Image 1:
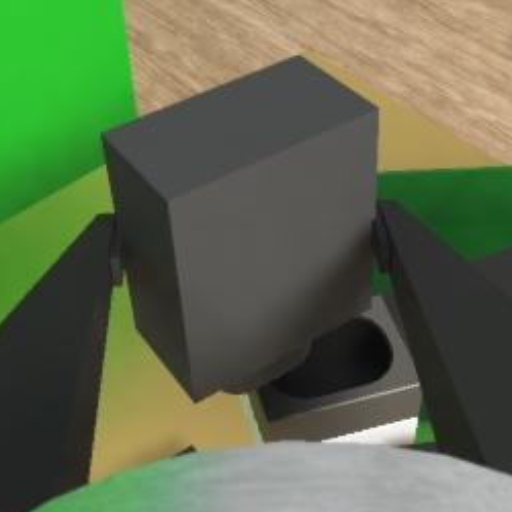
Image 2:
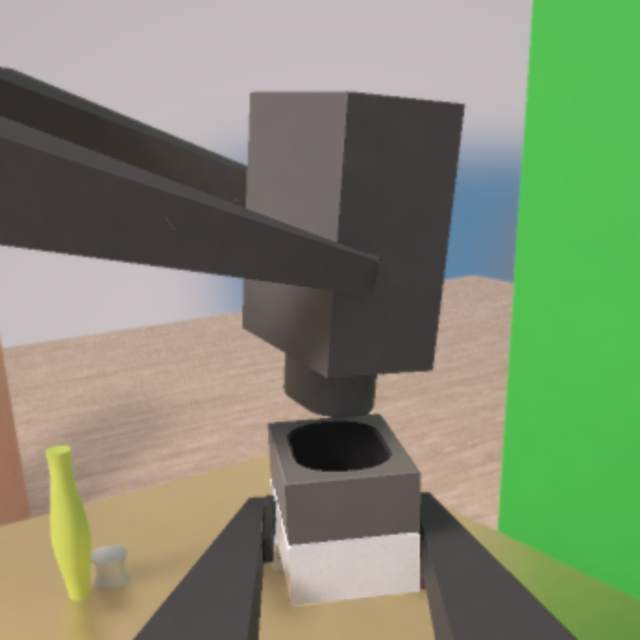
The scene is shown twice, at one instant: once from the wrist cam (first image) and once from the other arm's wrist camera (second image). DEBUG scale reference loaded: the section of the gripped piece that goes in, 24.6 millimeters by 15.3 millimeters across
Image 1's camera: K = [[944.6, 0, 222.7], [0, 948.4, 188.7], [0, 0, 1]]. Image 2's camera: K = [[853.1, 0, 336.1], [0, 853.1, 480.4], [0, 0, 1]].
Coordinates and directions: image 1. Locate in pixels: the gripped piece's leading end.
(256, 357)

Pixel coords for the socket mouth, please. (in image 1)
(326, 354)

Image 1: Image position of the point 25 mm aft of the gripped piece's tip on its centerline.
(250, 273)

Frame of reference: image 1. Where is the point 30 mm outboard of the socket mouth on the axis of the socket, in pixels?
(332, 264)

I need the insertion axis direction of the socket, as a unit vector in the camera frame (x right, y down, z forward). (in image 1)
[0.04, 0.72, 0.69]

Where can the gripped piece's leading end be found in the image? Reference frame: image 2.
(327, 401)

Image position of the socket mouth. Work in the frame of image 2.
(337, 444)

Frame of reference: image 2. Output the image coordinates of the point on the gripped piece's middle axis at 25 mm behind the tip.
(335, 287)

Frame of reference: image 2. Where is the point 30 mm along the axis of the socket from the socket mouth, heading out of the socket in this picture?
(333, 299)

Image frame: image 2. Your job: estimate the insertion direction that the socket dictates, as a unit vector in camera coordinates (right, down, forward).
[0.03, 0.92, 0.40]

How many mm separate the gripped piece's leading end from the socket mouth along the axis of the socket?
4.3 mm

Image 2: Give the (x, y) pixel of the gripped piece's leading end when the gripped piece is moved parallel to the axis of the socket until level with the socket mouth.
(328, 419)

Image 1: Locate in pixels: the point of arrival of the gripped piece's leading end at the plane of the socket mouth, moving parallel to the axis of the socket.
(256, 369)

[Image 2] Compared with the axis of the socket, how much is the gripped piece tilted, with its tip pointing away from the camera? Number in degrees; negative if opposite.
-1

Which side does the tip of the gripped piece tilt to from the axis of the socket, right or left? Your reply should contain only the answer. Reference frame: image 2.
Left

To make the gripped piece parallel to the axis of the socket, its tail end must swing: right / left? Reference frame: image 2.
Left

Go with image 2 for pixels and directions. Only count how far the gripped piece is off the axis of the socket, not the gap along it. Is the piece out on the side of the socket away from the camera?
Yes

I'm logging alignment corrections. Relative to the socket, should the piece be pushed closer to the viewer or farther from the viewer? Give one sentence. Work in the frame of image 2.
It should be pushed closer to the viewer.

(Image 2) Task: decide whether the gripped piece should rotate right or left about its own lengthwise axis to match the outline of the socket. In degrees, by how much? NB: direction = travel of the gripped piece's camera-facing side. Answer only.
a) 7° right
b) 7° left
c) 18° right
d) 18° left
d

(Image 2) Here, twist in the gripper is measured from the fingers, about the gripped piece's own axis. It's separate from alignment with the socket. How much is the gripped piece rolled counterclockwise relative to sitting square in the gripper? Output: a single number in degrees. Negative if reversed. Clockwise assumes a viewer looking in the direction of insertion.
31
